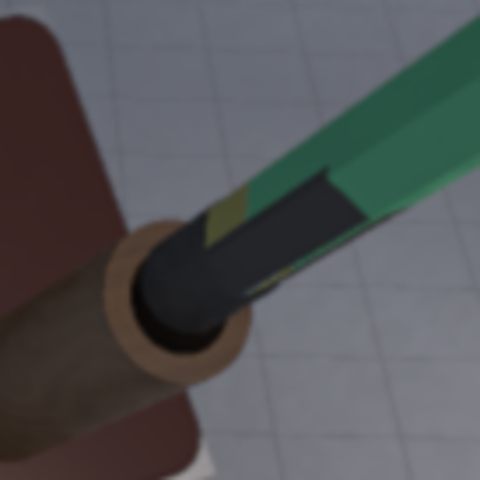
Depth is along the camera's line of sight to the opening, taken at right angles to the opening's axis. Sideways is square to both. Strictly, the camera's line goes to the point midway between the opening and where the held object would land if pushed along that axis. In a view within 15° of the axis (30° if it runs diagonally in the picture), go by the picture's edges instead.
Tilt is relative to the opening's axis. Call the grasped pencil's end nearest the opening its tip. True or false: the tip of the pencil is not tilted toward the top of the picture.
True
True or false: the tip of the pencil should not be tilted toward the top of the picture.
False
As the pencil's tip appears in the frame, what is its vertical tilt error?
Tip tilted down
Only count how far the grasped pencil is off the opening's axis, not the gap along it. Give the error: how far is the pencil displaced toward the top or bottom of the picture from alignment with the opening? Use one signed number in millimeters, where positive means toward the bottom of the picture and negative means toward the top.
-1 mm
